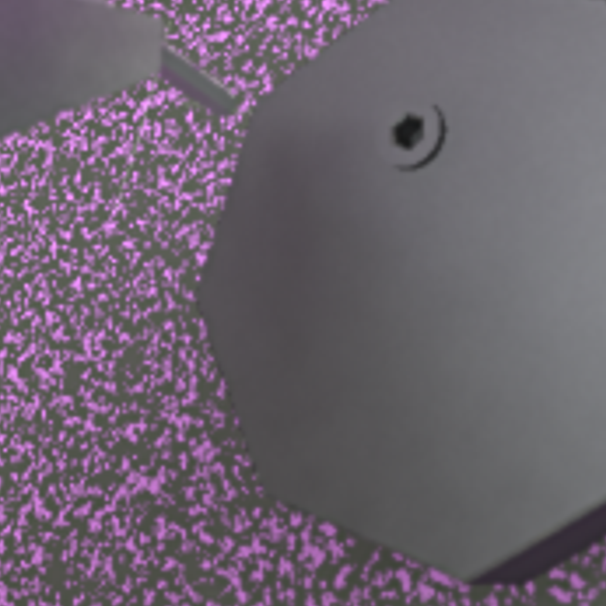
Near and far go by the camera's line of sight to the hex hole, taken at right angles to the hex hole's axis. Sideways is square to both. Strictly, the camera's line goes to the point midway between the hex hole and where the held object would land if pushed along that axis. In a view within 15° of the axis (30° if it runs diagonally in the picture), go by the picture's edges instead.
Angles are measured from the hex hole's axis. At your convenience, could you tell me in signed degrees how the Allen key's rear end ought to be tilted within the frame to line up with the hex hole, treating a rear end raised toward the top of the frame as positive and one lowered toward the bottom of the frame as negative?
-5°
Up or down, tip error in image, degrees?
Down 5°
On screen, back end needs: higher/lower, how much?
Lower, 5°
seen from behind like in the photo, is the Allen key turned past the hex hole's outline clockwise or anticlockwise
clockwise
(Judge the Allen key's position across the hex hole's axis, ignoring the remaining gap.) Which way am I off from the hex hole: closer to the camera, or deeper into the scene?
Deeper into the scene.
